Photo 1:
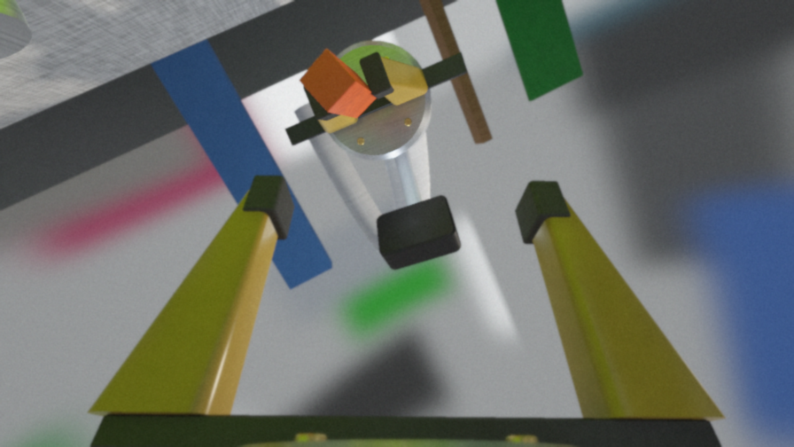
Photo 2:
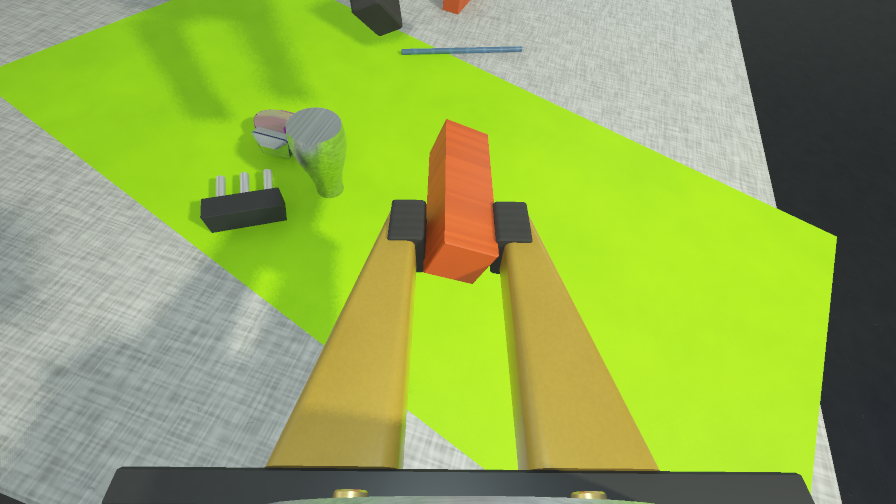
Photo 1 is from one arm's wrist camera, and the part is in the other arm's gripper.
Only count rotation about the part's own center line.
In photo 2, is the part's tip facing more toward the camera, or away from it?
away

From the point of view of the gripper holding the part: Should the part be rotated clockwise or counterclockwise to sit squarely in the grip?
counterclockwise

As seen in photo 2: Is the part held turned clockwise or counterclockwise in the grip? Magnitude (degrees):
clockwise, 22.0 degrees
